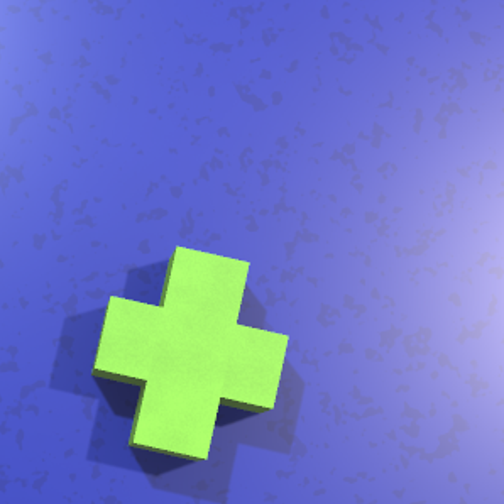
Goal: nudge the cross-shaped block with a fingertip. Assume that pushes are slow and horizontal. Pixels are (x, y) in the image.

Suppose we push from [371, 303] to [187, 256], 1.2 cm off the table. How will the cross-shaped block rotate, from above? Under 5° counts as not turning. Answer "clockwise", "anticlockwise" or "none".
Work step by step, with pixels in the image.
In the image, it goes mostly left.
The center of mass is at [187, 356].
The push's line passes above the center of mass.
Pushing left, above the center of mass, turns it counterclockwise.
Answer: anticlockwise
